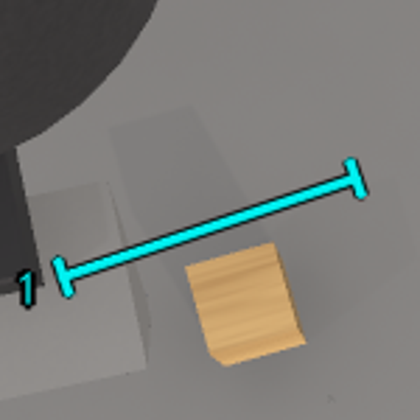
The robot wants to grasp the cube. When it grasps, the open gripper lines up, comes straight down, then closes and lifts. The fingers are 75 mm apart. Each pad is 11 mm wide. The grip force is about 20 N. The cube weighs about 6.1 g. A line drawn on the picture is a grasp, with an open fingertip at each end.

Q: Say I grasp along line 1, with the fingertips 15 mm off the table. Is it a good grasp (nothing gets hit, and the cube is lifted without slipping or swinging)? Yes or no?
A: No
